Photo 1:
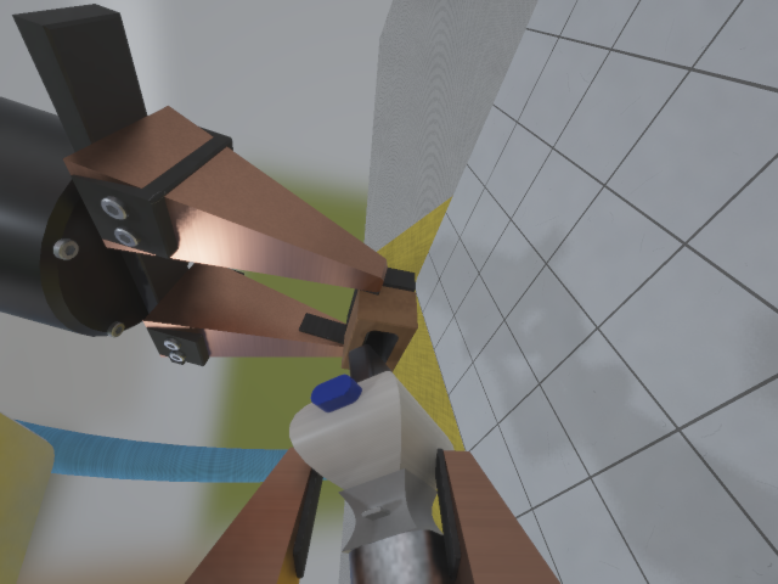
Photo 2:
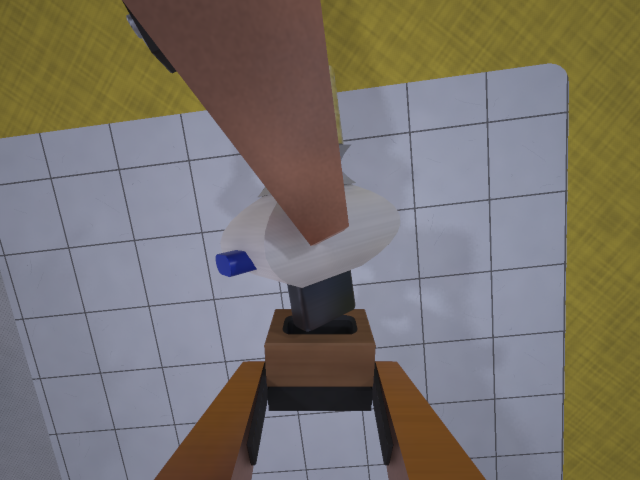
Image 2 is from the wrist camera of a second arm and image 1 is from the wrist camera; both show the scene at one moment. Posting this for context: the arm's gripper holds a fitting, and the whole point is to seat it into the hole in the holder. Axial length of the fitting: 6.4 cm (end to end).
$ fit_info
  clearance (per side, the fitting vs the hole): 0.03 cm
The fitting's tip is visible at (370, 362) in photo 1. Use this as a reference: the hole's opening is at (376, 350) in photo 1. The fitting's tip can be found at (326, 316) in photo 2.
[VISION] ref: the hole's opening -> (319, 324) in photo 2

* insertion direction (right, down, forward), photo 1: [0.01, -0.75, 0.67]
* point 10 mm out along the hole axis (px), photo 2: (319, 293)
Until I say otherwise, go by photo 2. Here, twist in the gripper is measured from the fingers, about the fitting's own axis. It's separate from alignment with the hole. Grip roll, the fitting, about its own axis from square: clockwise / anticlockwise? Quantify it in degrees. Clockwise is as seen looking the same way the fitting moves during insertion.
anticlockwise, 26 degrees
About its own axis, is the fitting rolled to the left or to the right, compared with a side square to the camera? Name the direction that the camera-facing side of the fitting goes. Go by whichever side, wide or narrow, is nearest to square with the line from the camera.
right
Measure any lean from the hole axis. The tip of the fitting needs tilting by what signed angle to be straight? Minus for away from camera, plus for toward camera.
-9°
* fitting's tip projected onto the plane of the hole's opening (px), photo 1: (371, 353)
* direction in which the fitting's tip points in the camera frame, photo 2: [0.15, 0.98, 0.13]
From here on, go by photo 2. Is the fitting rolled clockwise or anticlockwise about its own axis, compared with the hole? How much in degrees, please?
anticlockwise, 39 degrees
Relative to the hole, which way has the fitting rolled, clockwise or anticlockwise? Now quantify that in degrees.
anticlockwise, 39 degrees
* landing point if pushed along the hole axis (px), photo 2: (326, 326)
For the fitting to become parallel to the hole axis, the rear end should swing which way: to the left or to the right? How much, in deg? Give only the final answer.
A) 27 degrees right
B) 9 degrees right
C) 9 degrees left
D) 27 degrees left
B
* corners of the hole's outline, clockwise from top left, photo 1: (370, 331), (396, 335), (380, 367), (357, 364)
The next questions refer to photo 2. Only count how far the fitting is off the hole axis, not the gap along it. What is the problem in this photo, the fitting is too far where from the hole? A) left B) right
B
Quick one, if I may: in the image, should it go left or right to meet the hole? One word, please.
left
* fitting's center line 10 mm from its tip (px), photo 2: (321, 282)
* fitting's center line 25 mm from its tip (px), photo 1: (384, 444)
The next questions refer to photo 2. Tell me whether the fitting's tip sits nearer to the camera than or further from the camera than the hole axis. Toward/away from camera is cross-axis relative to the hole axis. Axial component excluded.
nearer
